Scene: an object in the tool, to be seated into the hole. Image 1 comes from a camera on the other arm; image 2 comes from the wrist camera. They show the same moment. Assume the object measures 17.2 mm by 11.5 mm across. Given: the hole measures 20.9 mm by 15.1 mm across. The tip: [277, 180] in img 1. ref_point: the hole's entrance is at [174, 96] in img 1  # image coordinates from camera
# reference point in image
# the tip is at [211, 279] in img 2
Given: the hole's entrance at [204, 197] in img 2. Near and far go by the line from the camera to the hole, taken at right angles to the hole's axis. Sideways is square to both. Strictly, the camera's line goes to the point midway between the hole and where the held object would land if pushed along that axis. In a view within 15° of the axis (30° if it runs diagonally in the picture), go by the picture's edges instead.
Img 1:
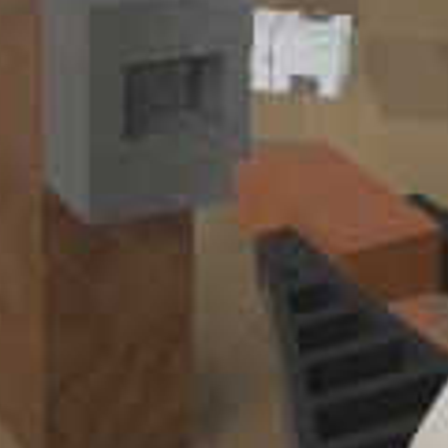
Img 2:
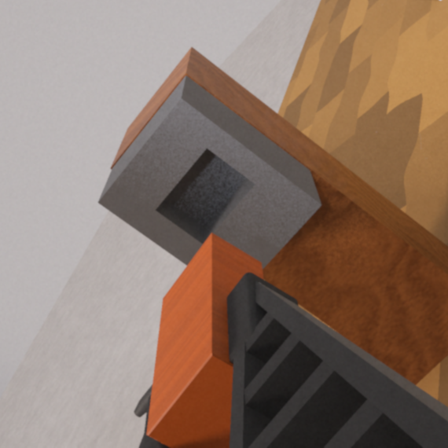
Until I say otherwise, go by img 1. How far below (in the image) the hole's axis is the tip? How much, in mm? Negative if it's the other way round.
1
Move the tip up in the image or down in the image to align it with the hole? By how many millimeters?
1 mm up
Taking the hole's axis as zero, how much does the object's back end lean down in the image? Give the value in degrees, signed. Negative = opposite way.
1
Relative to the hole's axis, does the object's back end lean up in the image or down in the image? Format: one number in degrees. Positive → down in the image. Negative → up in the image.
1
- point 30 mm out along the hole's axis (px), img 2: [201, 253]
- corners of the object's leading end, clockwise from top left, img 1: [231, 161], [321, 139], [322, 198], [233, 221]
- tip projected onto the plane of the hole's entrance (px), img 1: [178, 106]
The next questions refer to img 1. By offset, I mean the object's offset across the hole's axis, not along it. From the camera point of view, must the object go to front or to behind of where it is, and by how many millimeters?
To front, 2 mm
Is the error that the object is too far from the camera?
Yes
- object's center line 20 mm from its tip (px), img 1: [335, 226]
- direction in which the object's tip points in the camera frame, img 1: [-0.34, -0.38, 0.86]
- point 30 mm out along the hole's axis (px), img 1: [247, 150]
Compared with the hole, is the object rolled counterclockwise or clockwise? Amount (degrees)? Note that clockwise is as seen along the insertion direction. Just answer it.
5 deg counterclockwise
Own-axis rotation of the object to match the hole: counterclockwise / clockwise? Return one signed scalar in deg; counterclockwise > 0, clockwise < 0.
-5
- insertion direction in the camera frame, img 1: [-0.34, -0.36, 0.87]
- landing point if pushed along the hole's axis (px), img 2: [213, 199]
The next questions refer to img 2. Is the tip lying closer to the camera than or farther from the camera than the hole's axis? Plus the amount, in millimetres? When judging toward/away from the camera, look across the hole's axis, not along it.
0 mm
